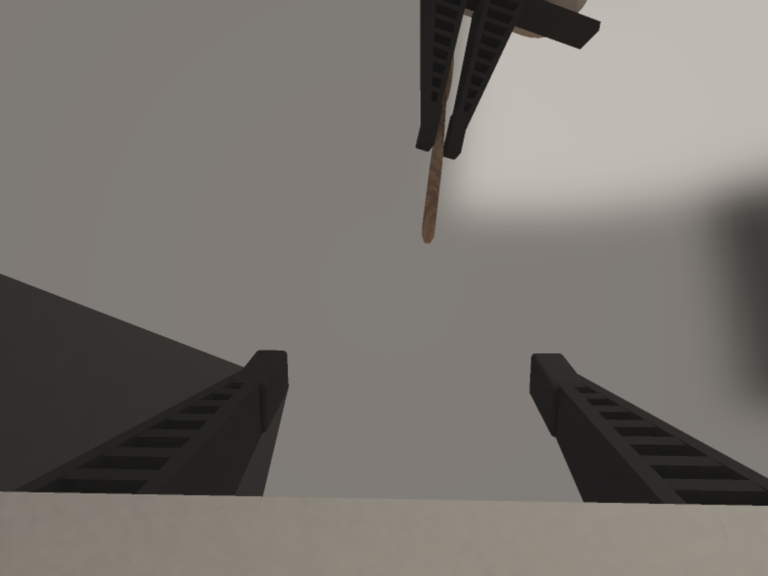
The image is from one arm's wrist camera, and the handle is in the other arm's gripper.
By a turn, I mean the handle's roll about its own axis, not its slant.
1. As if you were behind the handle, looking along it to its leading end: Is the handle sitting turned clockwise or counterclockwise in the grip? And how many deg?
clockwise, 18°
